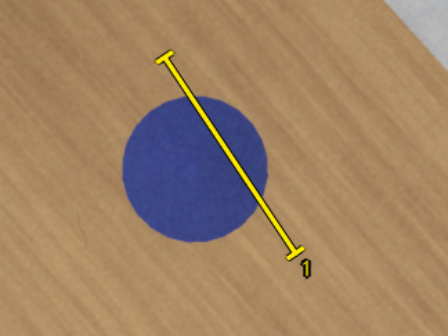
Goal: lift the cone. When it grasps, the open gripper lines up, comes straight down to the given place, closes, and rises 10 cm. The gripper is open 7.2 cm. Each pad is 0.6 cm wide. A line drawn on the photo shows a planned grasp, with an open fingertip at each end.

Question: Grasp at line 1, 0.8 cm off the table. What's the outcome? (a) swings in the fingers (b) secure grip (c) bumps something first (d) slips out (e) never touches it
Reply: d
